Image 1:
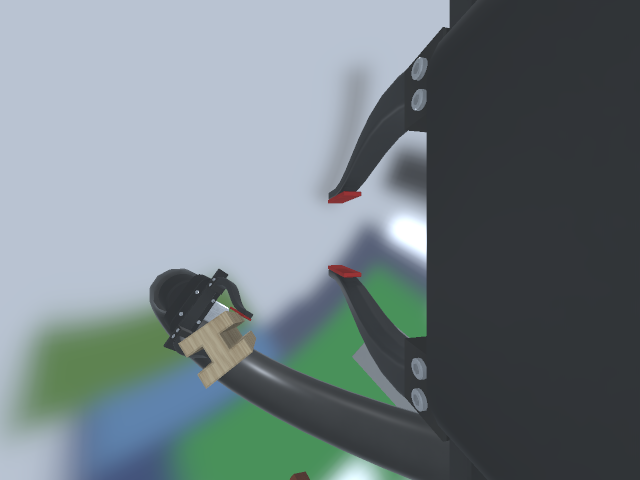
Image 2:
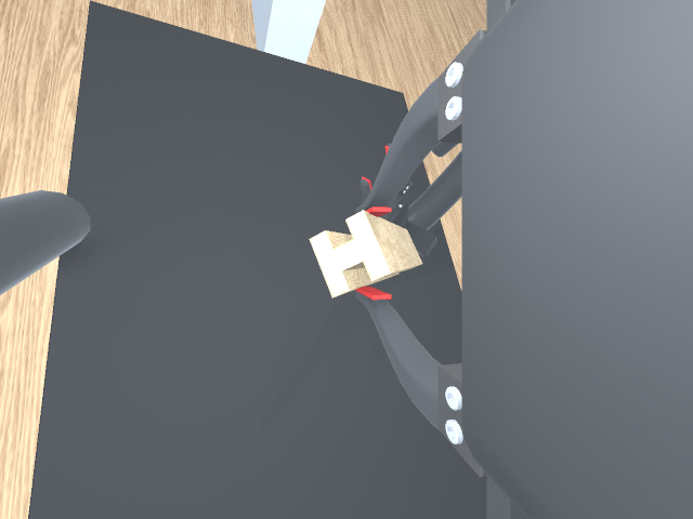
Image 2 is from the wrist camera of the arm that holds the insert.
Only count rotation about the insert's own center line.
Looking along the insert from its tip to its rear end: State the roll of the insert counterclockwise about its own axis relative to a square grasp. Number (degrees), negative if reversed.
-24
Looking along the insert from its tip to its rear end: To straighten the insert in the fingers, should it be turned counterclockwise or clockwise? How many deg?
24° counterclockwise
